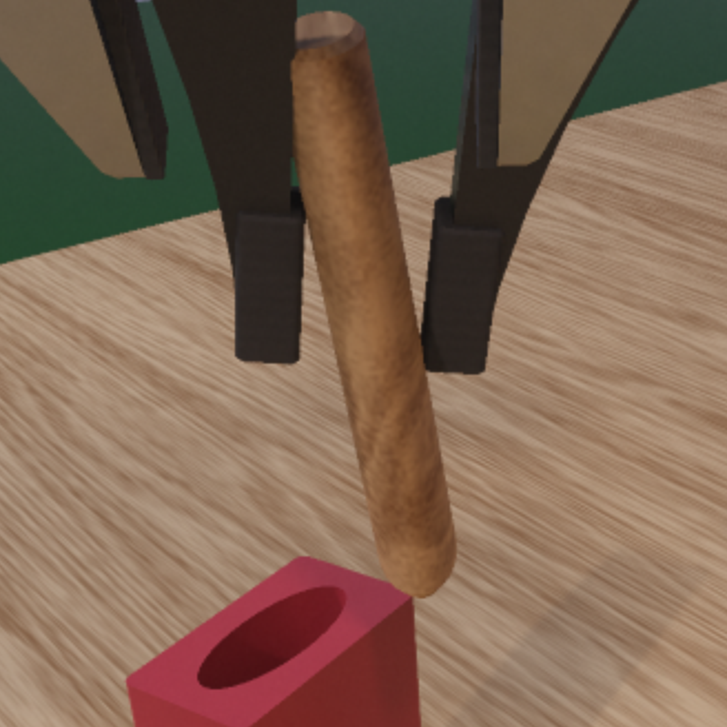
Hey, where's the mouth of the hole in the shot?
(274, 635)

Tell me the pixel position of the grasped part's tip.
(418, 552)

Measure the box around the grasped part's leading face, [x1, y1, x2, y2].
[386, 510, 450, 598]

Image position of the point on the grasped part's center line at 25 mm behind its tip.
(386, 391)

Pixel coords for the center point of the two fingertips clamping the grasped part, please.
(360, 350)

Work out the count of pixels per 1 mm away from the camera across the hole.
3.7

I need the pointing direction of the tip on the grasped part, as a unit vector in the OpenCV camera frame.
[0.16, 0.84, 0.52]

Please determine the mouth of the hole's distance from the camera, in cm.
21.7 cm

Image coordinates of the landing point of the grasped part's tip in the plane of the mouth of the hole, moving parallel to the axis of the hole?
(421, 616)

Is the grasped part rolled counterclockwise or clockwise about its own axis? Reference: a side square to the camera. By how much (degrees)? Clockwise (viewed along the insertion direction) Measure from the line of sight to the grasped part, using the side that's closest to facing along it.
Clockwise, 1 degree

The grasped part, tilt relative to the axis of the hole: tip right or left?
Right

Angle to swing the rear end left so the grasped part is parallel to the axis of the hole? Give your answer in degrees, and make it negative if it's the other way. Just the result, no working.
-7

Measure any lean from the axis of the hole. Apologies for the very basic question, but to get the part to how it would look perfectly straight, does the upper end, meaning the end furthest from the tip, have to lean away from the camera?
No

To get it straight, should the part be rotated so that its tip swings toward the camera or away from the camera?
Away from the camera

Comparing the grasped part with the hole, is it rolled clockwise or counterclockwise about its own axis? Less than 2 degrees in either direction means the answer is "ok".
Counterclockwise

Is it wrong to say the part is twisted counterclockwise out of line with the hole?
No

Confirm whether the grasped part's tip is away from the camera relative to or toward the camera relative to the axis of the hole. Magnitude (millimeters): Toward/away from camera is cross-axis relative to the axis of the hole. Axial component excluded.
Away, 1.4 mm

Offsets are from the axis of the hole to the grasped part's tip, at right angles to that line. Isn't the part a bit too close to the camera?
No
